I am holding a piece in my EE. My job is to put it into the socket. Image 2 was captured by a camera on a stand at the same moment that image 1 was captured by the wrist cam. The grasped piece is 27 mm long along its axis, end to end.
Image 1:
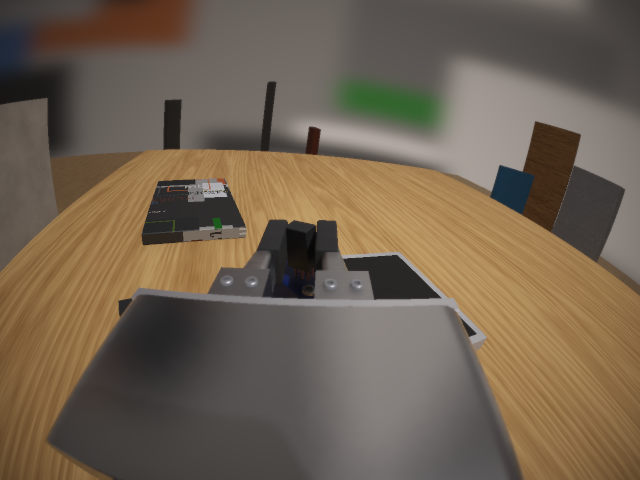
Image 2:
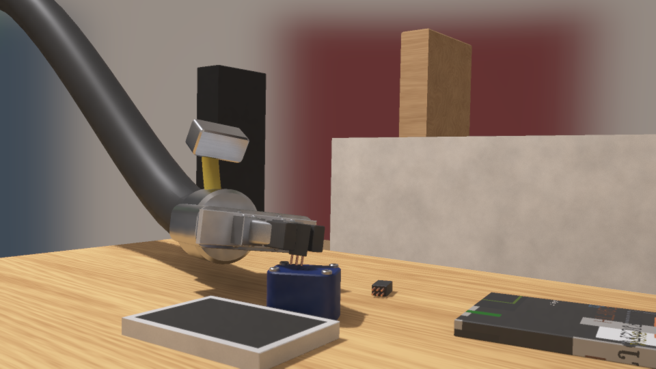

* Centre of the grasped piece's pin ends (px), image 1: (304, 276)
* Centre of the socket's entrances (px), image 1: (306, 267)
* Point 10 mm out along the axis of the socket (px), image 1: (308, 250)
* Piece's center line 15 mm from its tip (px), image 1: (301, 249)
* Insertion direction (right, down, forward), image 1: [-0.14, 0.89, 0.44]
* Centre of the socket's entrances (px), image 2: (303, 269)
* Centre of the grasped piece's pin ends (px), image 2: (296, 265)
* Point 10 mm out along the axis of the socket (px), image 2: (303, 253)
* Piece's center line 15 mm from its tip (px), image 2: (299, 242)
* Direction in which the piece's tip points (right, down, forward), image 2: [-0.14, 0.98, -0.11]
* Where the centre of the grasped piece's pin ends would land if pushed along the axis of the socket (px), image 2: (296, 266)
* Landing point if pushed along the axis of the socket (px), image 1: (304, 278)
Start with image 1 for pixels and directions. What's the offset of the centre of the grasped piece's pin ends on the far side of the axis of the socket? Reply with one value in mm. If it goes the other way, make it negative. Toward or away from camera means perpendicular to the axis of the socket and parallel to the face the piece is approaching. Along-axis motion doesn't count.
-9.6
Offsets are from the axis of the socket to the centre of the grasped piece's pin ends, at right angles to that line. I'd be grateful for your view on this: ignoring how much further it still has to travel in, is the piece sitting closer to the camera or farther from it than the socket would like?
closer
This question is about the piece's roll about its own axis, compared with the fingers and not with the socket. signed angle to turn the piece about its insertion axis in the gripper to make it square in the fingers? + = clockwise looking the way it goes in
-29°
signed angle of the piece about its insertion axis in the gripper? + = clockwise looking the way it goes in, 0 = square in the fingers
+29°
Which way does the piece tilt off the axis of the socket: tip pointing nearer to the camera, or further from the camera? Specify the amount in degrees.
Further, 3°
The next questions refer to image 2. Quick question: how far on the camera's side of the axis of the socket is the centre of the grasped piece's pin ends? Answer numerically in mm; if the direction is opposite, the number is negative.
-8.4
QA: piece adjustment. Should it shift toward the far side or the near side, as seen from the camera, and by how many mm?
Near side, 8.4 mm
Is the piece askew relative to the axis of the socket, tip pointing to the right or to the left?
Left
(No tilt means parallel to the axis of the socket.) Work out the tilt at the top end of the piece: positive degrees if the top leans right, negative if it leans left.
+7°
